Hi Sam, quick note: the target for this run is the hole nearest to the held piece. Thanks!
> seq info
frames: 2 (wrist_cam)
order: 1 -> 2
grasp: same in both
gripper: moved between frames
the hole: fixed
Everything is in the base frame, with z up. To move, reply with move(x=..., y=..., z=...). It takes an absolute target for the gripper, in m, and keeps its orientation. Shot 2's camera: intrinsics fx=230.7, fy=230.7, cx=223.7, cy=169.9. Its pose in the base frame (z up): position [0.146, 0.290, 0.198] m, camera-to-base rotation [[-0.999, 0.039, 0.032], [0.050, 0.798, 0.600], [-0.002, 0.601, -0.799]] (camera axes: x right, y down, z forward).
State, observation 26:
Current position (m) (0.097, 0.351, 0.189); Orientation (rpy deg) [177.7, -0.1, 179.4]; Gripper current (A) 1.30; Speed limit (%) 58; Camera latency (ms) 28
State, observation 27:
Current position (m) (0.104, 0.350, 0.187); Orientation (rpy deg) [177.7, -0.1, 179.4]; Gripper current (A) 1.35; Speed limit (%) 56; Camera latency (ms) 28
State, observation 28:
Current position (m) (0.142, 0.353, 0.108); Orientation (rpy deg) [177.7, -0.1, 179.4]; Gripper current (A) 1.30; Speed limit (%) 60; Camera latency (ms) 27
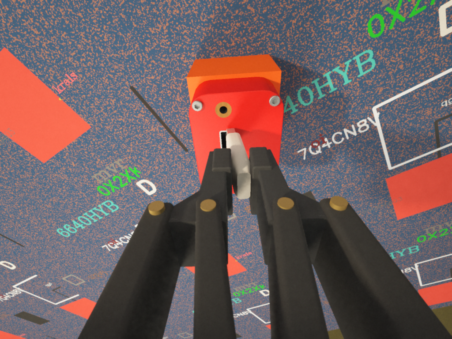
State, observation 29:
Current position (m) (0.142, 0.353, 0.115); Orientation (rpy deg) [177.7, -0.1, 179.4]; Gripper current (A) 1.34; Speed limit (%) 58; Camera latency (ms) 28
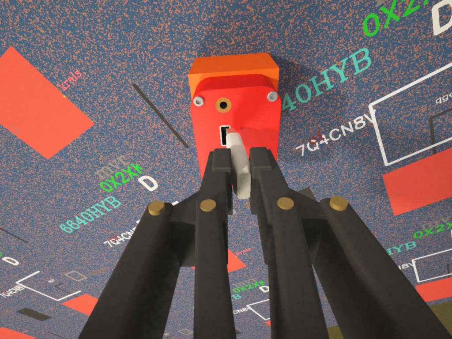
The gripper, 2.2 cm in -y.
move(x=0.142, y=0.331, z=0.115)
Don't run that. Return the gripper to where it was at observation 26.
move(x=0.097, y=0.351, z=0.189)
